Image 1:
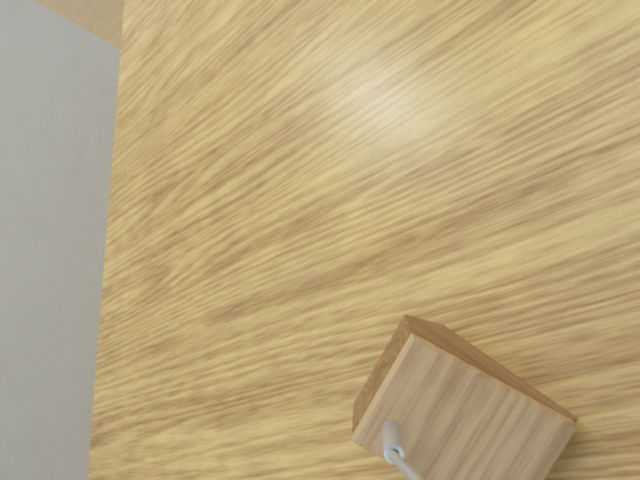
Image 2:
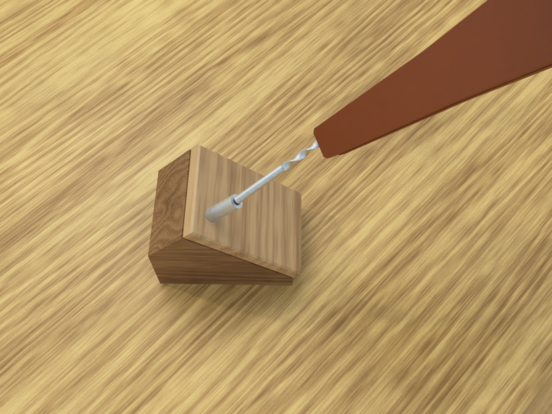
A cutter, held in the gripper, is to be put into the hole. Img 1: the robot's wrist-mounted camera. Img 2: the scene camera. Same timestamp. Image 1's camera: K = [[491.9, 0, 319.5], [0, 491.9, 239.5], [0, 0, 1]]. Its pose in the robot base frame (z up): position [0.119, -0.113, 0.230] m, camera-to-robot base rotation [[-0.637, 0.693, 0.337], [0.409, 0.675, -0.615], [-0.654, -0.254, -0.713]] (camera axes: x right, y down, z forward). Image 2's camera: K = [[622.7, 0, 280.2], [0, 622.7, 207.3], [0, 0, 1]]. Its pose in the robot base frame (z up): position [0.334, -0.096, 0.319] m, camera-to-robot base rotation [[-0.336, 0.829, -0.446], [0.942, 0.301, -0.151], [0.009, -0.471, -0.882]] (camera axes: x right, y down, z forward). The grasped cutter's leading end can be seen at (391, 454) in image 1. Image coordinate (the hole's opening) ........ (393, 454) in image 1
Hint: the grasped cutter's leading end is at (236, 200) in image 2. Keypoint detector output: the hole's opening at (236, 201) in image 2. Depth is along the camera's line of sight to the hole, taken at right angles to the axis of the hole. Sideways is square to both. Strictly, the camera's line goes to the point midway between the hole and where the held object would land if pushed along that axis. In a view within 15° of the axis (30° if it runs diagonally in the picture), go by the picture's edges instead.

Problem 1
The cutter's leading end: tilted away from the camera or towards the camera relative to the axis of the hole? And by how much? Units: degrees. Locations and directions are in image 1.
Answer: Away, 8°
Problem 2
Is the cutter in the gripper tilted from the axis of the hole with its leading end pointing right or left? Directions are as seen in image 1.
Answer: Left
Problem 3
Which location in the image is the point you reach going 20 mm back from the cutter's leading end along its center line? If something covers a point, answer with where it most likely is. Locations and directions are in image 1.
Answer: (413, 476)
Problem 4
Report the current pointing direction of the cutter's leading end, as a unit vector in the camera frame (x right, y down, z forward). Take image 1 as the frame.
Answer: [-0.20, 0.09, 0.98]
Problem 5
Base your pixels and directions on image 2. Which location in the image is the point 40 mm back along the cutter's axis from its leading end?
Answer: (305, 151)
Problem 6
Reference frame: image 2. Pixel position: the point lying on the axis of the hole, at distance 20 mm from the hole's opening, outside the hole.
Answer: (266, 185)
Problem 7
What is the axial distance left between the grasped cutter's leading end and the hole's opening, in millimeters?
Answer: 0.6 mm
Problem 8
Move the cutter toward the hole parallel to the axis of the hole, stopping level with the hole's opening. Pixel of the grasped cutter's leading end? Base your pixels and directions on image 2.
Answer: (235, 201)
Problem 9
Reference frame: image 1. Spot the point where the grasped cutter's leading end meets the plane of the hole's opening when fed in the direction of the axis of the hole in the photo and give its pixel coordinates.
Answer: (391, 453)
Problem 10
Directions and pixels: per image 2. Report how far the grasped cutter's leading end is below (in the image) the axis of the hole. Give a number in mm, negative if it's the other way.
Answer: -0.3
